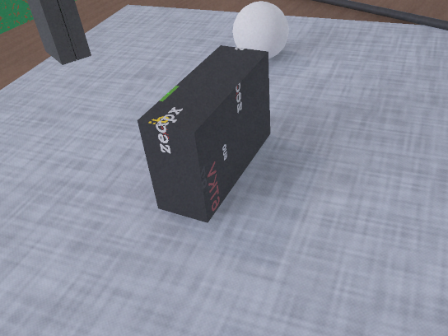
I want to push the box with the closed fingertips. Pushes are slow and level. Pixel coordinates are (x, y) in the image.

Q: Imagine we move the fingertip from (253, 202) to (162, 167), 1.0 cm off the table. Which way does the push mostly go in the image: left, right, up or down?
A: left

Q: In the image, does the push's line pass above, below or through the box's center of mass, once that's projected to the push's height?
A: Below it

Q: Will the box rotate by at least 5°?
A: Yes
